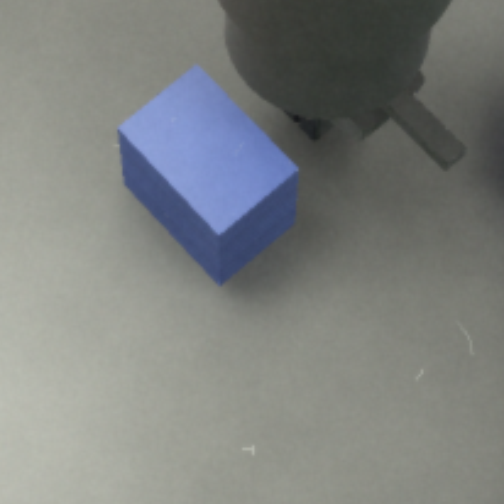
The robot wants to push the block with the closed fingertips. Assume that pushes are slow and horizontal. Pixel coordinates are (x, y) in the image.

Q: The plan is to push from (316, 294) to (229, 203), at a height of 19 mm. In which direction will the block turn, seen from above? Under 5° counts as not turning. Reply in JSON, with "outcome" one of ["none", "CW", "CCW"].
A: {"outcome": "none"}
